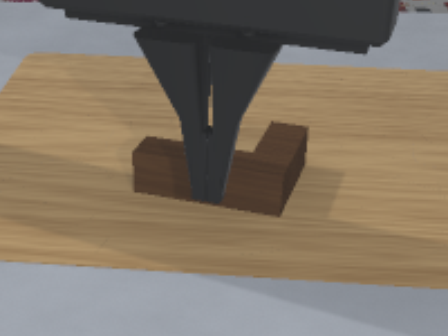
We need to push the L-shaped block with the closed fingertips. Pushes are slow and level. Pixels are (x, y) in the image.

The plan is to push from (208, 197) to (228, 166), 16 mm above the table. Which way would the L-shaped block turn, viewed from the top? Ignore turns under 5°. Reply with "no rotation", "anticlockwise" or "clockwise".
no rotation
